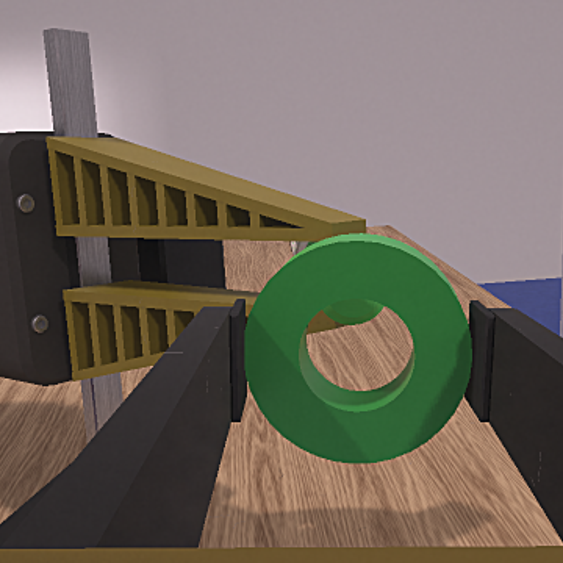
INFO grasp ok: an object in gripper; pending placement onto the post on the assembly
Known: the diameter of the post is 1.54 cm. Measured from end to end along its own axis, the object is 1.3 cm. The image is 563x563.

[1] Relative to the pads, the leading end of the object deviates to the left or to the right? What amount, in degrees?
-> 6° right
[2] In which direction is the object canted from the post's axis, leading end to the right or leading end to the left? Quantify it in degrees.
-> 9° right
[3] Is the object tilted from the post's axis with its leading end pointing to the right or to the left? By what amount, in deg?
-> 9° right
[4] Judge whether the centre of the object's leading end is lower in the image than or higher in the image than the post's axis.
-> Lower
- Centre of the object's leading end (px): (359, 339)
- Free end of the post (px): (353, 290)
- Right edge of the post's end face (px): (381, 289)
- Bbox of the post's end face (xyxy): [326, 262, 381, 317]
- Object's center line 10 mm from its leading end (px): (357, 351)
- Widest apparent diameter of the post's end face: 56 px
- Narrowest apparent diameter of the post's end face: 54 px
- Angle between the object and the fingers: 6°
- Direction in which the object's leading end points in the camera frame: [0.06, -0.25, 0.97]
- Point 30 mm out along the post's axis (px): (371, 318)
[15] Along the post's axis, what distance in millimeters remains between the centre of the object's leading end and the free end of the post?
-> Hard to tell from nearly end-on: roughly 2 to 21 mm. A look from the side would settle it.
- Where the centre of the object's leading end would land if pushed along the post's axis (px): (352, 325)
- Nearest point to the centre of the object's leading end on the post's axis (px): (360, 301)
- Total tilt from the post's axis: 9°
